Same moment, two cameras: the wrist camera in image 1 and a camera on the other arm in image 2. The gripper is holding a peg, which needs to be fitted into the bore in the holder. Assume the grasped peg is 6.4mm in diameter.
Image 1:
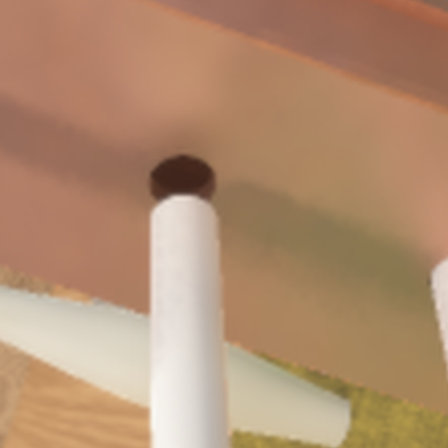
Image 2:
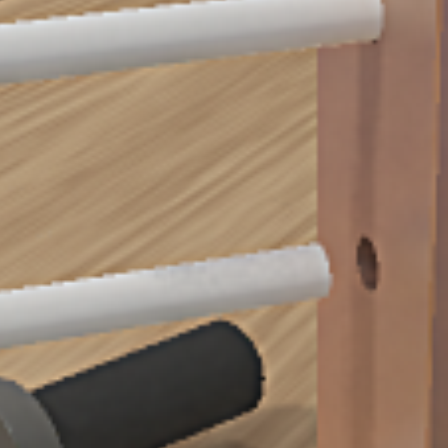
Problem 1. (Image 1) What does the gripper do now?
It's lined up and straight, so guide it straight in.
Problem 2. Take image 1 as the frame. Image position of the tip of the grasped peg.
(183, 222)
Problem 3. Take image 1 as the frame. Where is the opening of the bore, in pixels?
(182, 183)
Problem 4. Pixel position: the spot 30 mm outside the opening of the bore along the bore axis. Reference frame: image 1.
(188, 410)
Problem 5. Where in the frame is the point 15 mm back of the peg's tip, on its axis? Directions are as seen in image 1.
(187, 334)
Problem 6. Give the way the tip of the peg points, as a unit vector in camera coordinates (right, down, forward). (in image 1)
[-0.01, -0.44, 0.90]
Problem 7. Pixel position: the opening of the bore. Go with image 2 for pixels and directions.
(367, 263)
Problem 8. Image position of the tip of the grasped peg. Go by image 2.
(320, 270)
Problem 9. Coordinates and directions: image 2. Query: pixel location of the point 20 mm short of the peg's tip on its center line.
(155, 296)
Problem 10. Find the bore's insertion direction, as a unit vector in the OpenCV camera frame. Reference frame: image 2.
[0.96, -0.14, 0.26]
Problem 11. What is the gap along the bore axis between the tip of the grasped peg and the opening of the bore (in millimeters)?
5.9
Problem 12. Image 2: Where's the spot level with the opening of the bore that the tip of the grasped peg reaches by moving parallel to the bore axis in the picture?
(367, 263)
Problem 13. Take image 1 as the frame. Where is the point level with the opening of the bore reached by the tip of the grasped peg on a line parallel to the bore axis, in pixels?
(182, 183)
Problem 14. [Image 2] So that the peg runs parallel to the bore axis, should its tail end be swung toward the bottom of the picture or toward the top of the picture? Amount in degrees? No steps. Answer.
0°
